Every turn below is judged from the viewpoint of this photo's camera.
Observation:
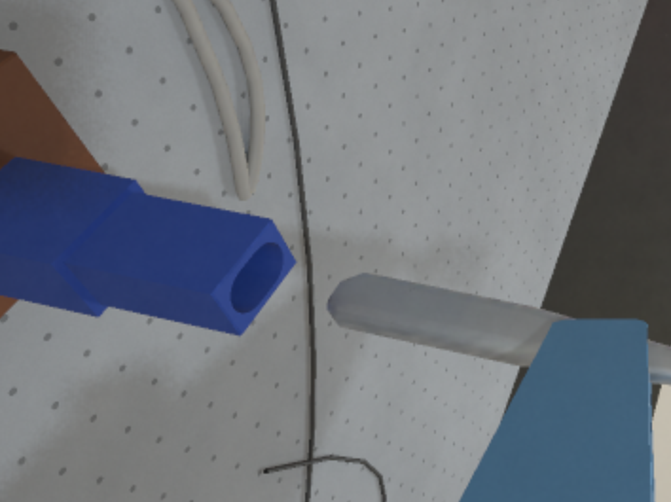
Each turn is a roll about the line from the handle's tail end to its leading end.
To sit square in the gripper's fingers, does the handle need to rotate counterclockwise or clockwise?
clockwise

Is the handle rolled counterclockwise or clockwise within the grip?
counterclockwise
